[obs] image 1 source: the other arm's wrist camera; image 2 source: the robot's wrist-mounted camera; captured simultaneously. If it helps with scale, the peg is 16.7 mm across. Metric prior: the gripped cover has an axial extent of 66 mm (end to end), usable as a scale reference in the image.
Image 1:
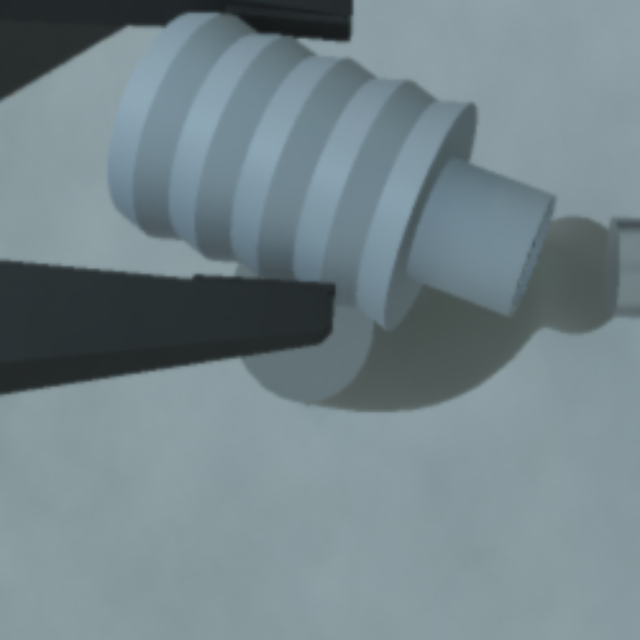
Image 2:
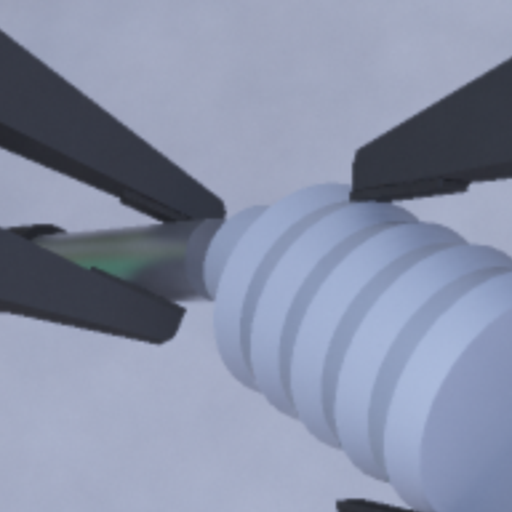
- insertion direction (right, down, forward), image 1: [1.00, 0.02, 0.02]
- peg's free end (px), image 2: (218, 260)
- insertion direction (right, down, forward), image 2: [-0.54, -0.01, 0.84]
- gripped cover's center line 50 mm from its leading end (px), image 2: (437, 366)
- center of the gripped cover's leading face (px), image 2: (250, 258)
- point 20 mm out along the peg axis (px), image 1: (491, 264)
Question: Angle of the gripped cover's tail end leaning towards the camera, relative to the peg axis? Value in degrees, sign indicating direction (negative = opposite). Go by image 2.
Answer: 4
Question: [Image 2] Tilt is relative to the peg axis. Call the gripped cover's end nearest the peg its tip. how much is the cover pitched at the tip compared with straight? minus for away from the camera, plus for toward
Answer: -4°
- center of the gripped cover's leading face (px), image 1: (534, 256)
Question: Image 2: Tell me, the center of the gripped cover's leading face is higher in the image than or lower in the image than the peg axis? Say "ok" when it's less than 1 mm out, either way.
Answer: ok
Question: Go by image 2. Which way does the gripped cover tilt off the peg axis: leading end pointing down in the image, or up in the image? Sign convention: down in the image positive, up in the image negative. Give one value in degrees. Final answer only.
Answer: -21
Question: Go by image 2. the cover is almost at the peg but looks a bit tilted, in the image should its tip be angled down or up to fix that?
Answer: its tip should be angled down.
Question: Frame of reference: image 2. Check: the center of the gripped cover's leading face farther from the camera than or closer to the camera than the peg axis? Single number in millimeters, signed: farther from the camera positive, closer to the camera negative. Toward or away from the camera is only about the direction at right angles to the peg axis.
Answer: -3
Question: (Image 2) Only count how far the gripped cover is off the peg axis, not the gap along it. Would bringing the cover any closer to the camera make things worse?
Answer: Yes
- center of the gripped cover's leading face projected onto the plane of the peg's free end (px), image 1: (614, 258)
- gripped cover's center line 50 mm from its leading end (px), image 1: (255, 150)
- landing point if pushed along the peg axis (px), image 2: (207, 260)
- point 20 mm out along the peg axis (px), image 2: (286, 256)
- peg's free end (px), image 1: (612, 267)
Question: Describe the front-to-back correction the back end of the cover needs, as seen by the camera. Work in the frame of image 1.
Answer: Leaning toward the camera
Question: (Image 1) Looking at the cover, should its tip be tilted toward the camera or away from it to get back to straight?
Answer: away
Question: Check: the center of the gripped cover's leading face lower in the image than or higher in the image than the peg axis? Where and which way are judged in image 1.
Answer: higher
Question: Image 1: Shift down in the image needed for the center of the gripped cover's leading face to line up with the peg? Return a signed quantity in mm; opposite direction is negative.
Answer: 1
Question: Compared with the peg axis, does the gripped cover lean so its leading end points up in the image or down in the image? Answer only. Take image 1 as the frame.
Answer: down
